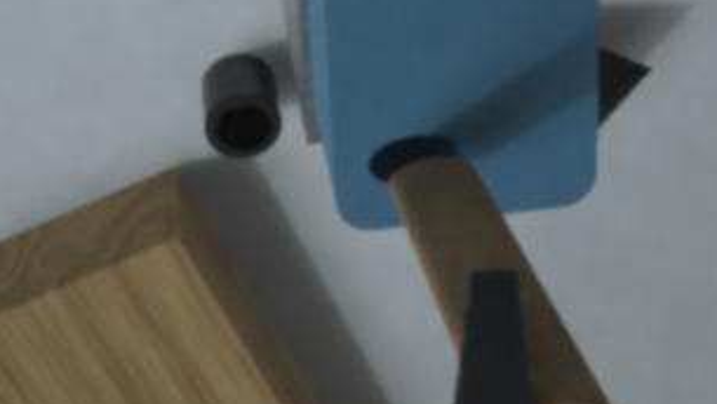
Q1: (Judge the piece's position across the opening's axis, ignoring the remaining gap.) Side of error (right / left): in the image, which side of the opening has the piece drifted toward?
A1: Right
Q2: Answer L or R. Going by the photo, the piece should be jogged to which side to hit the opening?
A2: L
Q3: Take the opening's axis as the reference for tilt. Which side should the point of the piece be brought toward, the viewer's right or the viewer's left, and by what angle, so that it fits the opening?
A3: The viewer's right, 2.5°
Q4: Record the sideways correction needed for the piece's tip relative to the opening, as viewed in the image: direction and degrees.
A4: Right, 2.5°
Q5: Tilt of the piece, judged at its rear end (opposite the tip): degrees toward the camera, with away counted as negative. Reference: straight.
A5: 6.4°
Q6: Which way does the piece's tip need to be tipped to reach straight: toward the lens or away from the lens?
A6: Toward the lens, by 6.4°.
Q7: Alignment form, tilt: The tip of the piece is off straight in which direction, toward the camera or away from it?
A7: The tip is off straight by 6.4° away from the camera.
